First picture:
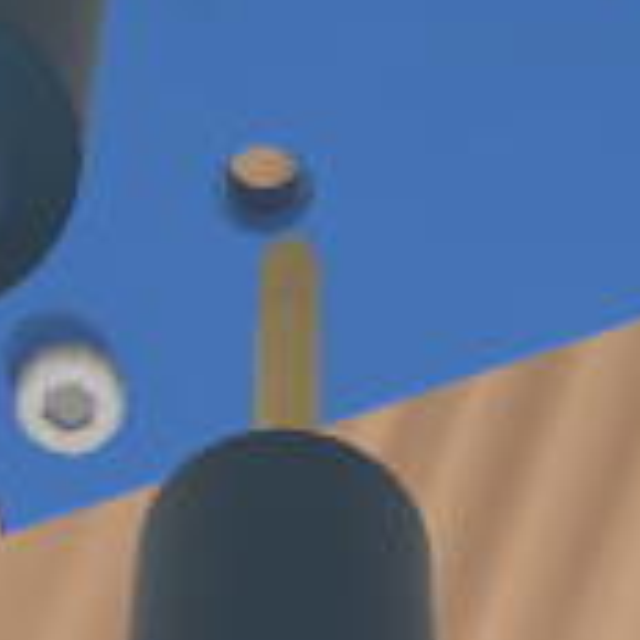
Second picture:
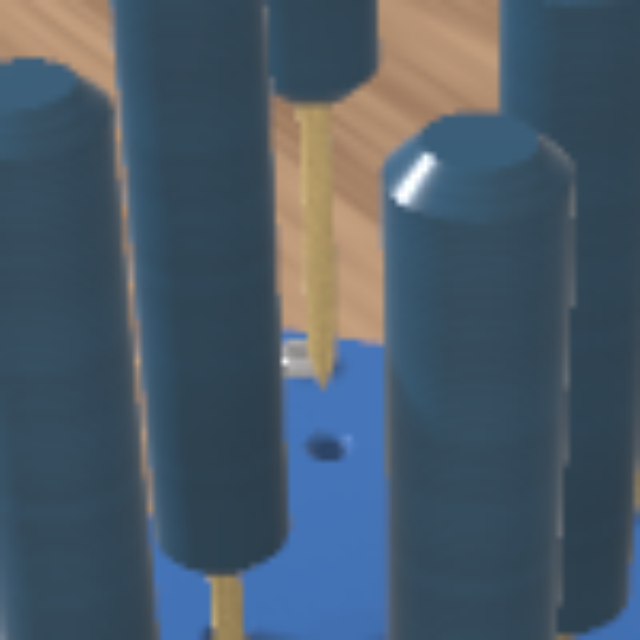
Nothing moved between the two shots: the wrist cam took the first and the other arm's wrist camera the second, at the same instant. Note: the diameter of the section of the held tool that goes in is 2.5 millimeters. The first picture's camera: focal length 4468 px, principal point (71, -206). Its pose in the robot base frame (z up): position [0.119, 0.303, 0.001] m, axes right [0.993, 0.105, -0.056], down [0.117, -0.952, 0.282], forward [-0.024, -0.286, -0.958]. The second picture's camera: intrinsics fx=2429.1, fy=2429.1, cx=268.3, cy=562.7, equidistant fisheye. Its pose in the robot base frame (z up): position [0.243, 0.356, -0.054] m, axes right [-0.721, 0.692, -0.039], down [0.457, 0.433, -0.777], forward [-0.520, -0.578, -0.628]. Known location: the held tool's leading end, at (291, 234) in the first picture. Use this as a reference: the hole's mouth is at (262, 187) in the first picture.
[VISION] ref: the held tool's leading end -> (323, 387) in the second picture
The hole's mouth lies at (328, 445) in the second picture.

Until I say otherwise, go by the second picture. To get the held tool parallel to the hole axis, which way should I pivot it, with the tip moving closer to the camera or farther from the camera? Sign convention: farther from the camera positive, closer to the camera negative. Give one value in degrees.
0
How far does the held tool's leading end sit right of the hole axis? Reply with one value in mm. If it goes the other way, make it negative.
0
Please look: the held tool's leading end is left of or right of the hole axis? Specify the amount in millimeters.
0 mm
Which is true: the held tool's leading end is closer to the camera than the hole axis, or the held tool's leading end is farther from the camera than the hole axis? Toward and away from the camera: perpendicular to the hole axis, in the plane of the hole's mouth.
Closer
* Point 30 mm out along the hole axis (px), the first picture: (250, 486)
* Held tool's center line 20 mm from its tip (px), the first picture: (286, 436)
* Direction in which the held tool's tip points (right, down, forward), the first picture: [0.06, -0.28, 0.96]
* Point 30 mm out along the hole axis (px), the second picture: (319, 143)
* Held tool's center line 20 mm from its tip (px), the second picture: (317, 183)
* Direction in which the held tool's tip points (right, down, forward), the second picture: [0.04, 0.78, 0.63]
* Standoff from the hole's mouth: 7 mm
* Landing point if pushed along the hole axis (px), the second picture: (325, 455)
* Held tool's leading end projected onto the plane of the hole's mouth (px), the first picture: (293, 171)
